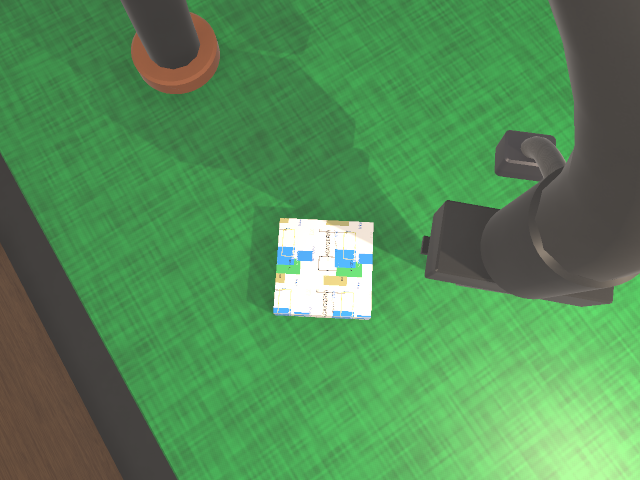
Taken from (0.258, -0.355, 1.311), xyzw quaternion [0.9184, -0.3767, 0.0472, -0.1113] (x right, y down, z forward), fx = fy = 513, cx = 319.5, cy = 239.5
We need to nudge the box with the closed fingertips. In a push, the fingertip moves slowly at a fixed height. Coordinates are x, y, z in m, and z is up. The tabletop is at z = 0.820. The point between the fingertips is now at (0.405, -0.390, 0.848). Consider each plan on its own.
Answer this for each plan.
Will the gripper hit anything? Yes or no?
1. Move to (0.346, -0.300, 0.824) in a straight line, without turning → Yes
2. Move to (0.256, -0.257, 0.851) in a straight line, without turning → No
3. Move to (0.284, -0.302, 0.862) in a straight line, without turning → No
